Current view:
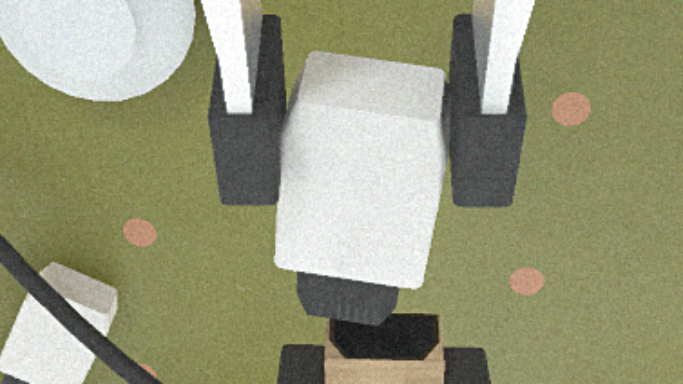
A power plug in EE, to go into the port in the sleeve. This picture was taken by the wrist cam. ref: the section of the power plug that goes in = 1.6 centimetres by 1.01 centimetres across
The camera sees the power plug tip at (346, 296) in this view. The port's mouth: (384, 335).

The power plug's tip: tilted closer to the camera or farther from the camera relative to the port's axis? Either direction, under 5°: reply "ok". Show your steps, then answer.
If it were straight, the power plug would be seen about 54° from end-on
It's seen about 39° from end-on
Its rear end leans 54 - 39 = 15° closer to the camera, so its tip points farther from the camera
=> Farther

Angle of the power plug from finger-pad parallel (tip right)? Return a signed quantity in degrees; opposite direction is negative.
-5

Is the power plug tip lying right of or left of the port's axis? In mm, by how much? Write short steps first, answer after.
Tip at (346, 296), port at (384, 335)
Gap along the axis ≈ 7.8 mm
Pushed straight in, it lands at (346, 335)
Its miss has a component of 37.6 px left
Scale that way ≈ 6.16 px/mm
Offset = 37.6 / 6.16 = 6.1 mm
=> 6.1 mm left

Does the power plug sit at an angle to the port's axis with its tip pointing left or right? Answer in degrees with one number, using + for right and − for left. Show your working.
Tip at (346, 296)
30 mm back along its center line: (363, 159)
If it were straight, that would be at (346, 127)
The difference has a component of 17.5 px right
At about 7.11 px/mm, that's 17.5 / 7.11 = 2.5 mm
Its rear end leans asin(2.5 / 30) = 5° that way, so its tip points left
=> -5
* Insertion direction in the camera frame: [0.02, 0.84, 0.53]
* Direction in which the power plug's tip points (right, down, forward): [-0.05, 0.68, 0.73]
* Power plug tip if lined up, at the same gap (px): (385, 297)
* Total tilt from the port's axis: 15°
